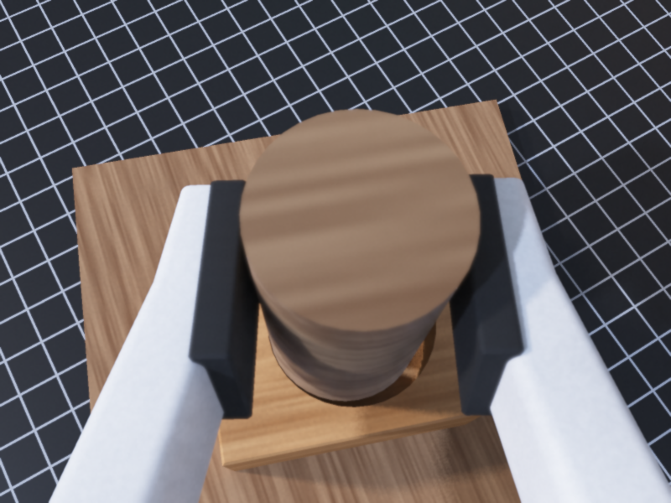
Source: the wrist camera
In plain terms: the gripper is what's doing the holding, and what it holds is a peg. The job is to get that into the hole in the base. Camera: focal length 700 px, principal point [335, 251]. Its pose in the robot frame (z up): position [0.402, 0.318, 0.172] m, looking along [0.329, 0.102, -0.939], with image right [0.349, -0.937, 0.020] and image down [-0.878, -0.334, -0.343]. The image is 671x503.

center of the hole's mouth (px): [352, 321]
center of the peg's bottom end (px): [343, 325]
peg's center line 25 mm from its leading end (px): [348, 291]
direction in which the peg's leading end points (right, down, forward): [-0.02, 0.34, 0.94]
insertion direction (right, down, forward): [-0.02, 0.34, 0.94]

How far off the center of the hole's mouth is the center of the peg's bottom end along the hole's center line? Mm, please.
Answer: Hard to tell from nearly end-on: probably 0 to 4 mm. A side view would settle it.
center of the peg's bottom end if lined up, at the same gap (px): [352, 320]
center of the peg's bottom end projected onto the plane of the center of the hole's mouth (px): [343, 327]

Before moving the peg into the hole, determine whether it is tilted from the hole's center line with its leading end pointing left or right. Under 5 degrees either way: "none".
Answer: none

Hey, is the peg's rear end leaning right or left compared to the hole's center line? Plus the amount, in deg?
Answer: right, 0.3 degrees

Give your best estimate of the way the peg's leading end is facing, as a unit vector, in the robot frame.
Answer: [0.00, 0.00, -1.00]

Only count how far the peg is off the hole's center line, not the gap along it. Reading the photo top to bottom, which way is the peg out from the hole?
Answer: Toward the bottom

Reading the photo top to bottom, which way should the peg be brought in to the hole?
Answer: Toward the top

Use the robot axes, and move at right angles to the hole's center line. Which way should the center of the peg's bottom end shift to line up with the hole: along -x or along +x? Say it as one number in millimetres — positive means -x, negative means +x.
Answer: -2

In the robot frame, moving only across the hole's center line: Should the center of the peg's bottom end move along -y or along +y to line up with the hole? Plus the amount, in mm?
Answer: -y, 1 mm
